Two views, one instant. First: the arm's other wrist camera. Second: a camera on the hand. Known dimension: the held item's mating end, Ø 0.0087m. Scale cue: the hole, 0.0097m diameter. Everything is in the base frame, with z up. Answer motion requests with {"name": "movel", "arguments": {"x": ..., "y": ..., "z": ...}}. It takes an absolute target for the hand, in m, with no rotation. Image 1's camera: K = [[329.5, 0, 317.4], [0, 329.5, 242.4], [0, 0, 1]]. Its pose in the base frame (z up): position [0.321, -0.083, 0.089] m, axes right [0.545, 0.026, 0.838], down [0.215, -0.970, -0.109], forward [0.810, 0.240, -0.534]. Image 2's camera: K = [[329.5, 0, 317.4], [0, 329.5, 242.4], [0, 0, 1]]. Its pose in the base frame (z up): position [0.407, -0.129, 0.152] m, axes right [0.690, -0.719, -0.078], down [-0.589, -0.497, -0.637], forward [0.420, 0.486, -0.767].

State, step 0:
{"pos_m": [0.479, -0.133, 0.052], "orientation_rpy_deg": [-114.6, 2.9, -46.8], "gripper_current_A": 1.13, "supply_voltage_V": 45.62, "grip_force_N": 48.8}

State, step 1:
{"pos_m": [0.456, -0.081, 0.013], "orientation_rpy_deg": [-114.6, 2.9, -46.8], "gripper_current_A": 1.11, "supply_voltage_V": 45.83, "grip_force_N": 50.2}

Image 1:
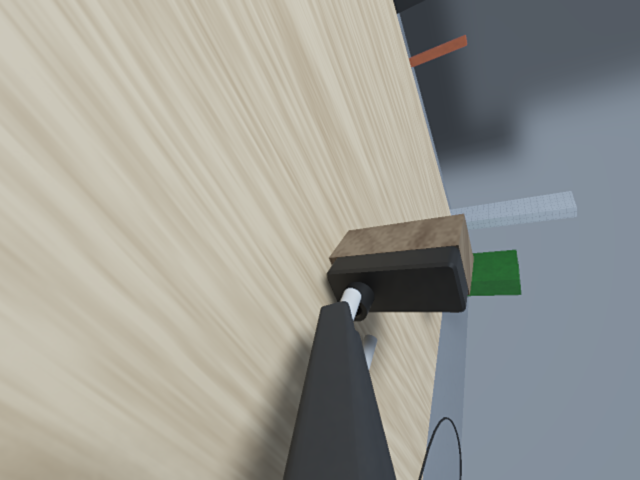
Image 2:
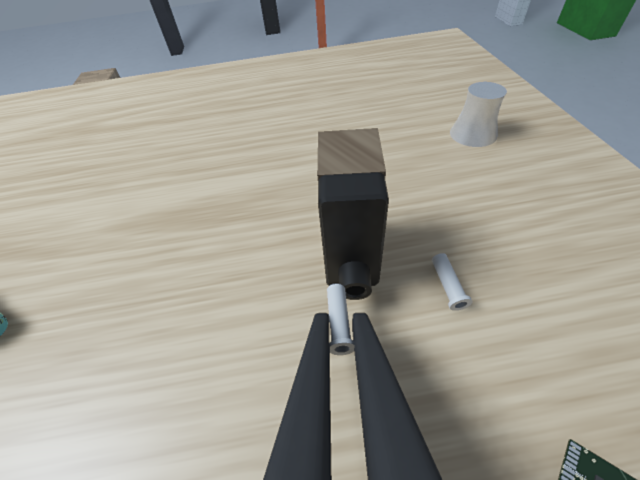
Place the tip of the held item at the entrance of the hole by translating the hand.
{"name": "movel", "arguments": {"x": 0.463, "y": -0.088, "z": 0.009}}
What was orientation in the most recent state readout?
[-114.6, 2.9, -46.8]
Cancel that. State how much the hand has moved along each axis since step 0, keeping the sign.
[-0.023, 0.052, -0.039]
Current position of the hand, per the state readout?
[0.456, -0.081, 0.013]
